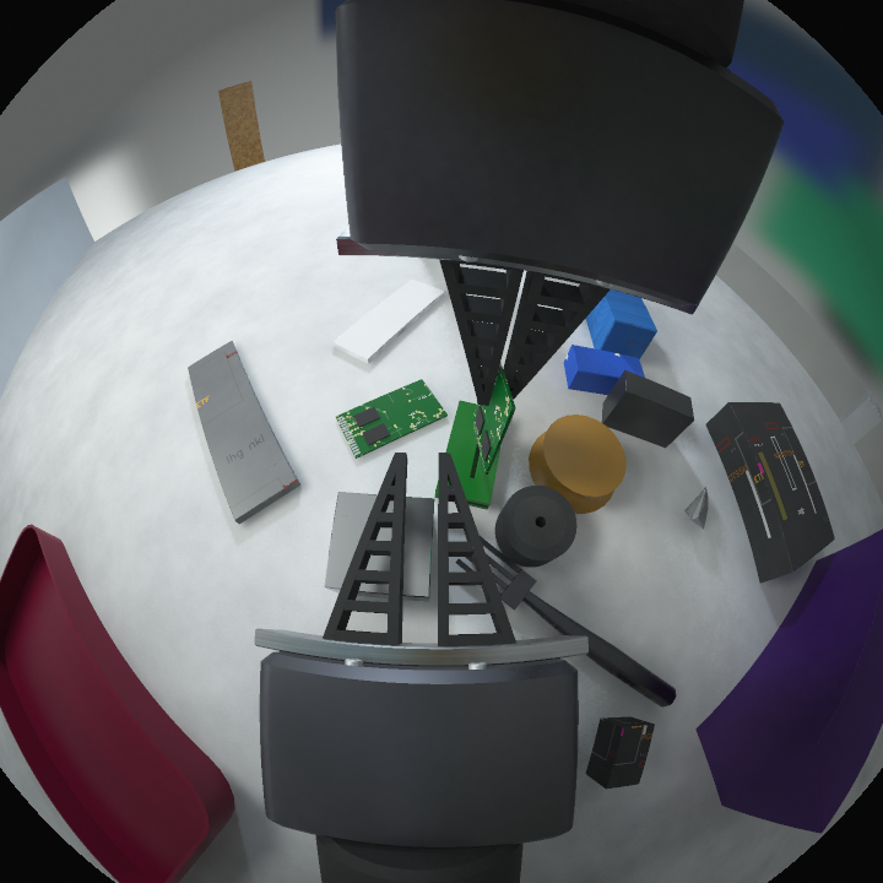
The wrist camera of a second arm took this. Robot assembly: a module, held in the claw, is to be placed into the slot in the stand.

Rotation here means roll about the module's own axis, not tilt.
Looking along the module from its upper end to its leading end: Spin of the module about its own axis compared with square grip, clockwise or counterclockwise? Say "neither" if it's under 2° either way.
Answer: counterclockwise
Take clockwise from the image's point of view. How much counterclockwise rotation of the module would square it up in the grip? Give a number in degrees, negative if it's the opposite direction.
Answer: -16
